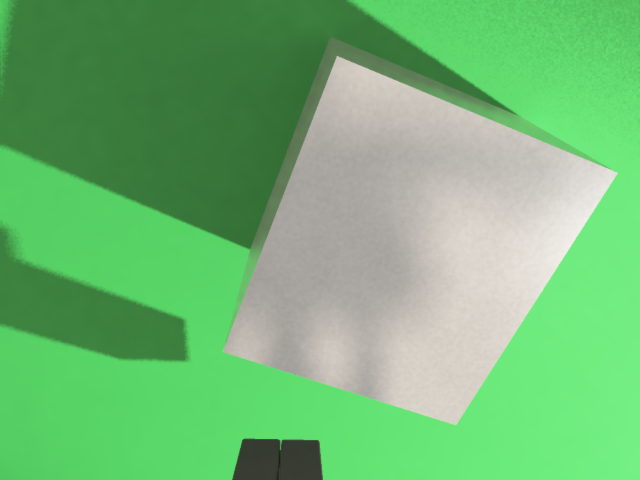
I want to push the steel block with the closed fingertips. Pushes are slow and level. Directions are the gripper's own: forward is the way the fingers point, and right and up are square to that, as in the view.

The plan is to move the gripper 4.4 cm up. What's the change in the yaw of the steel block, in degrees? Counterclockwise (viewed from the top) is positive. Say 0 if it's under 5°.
-13

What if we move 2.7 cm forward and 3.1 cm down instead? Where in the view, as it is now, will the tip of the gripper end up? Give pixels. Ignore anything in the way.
[286, 467]

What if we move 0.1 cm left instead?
[274, 460]

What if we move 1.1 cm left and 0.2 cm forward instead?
[234, 453]

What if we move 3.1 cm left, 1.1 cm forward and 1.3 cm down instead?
[164, 462]
